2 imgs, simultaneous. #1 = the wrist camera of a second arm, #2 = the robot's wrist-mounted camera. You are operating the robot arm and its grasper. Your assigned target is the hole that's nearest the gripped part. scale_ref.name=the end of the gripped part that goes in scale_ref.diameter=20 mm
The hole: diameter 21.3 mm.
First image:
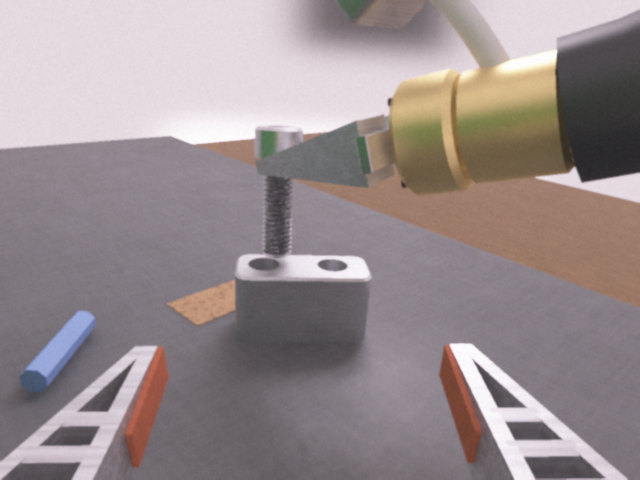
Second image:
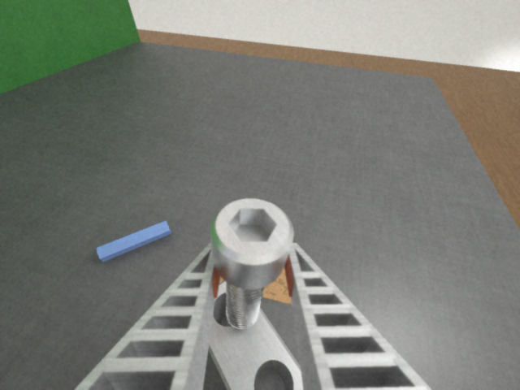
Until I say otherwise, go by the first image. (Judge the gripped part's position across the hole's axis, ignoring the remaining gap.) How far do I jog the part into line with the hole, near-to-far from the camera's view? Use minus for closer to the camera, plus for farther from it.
-4.7 mm
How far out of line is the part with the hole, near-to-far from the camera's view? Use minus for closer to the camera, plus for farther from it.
+4.7 mm
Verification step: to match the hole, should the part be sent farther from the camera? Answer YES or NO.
NO
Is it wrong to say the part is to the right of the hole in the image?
No
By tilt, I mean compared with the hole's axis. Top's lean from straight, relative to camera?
6° away from the camera.
